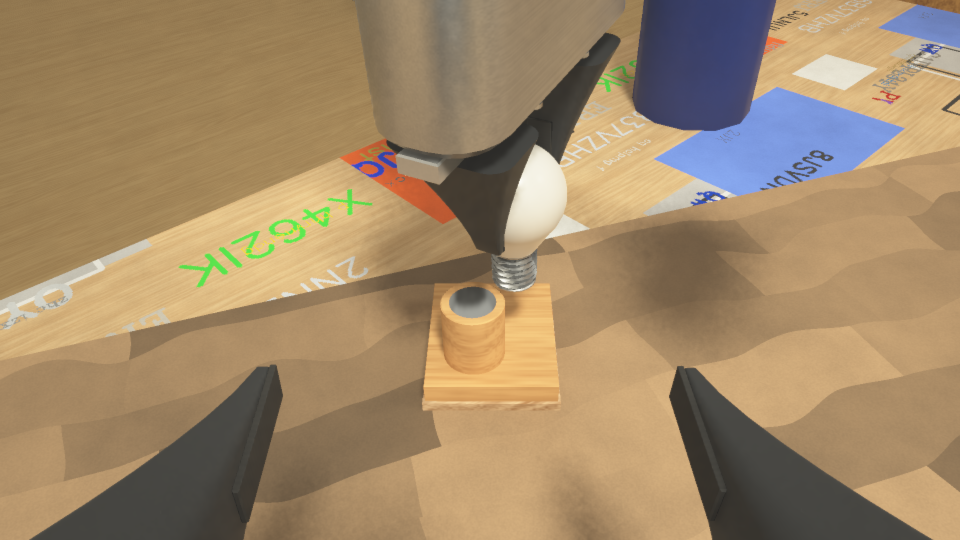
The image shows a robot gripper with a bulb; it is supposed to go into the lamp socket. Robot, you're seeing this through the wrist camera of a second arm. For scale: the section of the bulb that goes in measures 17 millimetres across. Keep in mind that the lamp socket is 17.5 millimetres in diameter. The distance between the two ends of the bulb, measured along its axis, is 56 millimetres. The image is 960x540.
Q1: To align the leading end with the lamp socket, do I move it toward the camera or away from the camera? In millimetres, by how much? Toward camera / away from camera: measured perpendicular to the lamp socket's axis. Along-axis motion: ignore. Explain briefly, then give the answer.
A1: Leading end at (514, 278), lamp socket at (472, 302)
Gap along the axis ≈ 3.2 mm
Pushed straight in, it lands at (514, 284)
Its miss has a component of 17.1 px away from the camera
Scale that way ≈ 1.75 px/mm
Offset = 17.1 / 1.75 = 9.8 mm
So: 9.8 mm toward
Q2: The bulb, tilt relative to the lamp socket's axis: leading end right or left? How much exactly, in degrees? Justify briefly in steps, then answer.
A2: Leading end at (514, 278)
30 mm back along its center line: (513, 214)
If it were straight, that would be at (515, 211)
The difference has a component of 2.1 px left
At about 2.88 px/mm, that's 2.1 / 2.88 = 0.7 mm
Its back end leans asin(0.7 / 30) = 1° that way, so its leading end points right
So: 1° right
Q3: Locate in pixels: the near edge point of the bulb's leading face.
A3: (515, 292)
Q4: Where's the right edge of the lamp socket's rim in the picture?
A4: (496, 301)
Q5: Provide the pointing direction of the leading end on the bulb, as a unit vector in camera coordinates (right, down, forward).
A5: [0.04, 0.74, 0.67]
